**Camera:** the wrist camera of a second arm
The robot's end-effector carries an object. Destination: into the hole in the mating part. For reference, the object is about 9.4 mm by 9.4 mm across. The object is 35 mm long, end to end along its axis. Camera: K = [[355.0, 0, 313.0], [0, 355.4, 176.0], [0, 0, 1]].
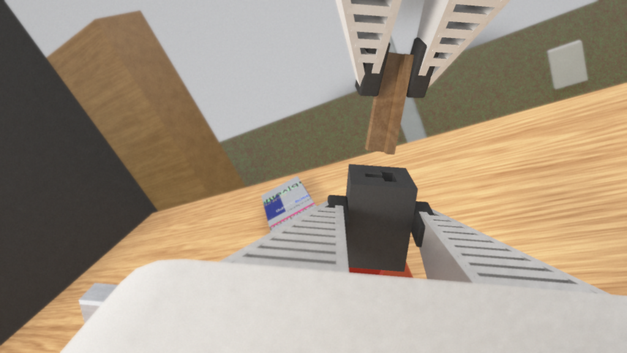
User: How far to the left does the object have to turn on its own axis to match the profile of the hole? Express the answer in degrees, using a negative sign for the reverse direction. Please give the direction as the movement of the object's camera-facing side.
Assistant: +12.6

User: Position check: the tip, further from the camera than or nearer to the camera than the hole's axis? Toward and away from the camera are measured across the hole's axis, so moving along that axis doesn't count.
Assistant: further

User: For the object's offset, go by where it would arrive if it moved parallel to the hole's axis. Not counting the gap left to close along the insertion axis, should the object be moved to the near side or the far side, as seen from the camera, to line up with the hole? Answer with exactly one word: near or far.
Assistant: near

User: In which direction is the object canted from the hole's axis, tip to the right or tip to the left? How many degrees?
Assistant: 3.3° left

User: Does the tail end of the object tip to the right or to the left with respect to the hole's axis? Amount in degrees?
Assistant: 3.3° right

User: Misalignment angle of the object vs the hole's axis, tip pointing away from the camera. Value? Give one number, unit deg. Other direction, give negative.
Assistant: -3.2

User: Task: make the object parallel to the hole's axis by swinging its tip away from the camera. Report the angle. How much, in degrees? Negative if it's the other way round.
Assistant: +3.2

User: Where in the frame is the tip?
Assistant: x=378, y=150

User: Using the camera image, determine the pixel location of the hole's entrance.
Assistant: x=380, y=175

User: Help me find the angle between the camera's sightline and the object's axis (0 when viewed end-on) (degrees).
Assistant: 78.4

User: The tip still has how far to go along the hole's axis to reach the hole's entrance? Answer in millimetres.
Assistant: 6.3 mm

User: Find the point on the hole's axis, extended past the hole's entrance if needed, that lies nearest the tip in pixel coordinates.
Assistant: x=382, y=158

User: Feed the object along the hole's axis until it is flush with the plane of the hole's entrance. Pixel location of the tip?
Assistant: x=376, y=166

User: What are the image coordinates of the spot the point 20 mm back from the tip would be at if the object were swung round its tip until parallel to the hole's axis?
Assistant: x=384, y=96
